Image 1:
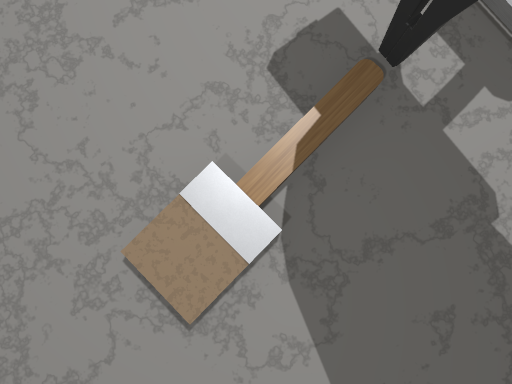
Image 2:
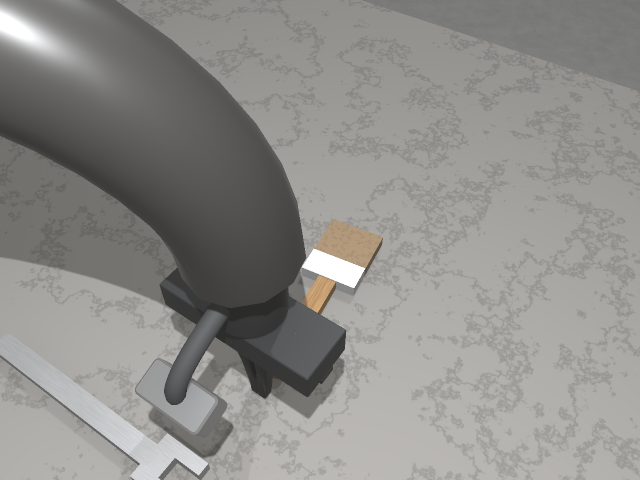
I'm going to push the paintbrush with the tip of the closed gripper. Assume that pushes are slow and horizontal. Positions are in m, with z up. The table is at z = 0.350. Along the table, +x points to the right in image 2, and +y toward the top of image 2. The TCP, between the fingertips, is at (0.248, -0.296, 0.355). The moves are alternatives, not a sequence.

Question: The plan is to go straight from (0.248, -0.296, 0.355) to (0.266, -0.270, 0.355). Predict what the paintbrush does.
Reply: It slides along with almost no turn.

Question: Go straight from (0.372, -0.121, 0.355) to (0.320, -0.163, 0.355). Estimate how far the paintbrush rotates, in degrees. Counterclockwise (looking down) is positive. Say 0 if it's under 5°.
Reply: 0

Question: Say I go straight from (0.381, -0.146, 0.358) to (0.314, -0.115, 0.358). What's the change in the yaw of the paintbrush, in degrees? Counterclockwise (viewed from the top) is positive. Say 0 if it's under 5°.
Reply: 29

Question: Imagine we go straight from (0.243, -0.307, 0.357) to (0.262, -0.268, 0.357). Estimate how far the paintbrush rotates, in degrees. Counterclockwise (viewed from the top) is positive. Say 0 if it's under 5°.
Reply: 0
